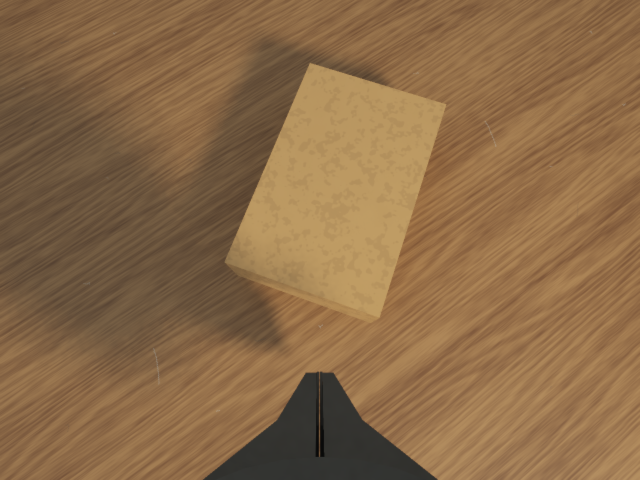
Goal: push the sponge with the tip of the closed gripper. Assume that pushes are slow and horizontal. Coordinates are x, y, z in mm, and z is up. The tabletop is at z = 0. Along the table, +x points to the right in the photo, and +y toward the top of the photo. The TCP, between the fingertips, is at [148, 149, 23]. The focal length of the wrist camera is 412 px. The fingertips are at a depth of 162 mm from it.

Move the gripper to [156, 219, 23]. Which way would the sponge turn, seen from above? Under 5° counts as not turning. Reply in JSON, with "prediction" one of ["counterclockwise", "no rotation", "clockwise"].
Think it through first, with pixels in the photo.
The push goes from [319, 388] to [337, 220].
In the photo, it goes mostly up.
The center of mass is at [340, 191]. Projected to the push's height, it's at [340, 184].
The push's line passes through the center of mass.
Pushing up, through the center of mass, slides it with almost no turn.
Answer: {"prediction": "no rotation"}

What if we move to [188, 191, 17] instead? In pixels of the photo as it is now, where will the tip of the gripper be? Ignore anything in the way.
[412, 287]
